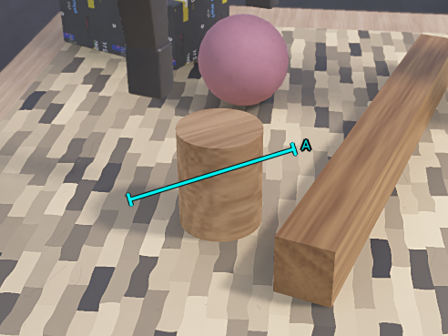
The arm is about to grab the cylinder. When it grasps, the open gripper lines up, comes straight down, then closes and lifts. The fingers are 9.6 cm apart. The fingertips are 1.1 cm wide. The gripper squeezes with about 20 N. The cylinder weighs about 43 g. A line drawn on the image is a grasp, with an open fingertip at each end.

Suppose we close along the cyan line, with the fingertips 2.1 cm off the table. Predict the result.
It's held firmly, and lifts cleanly.
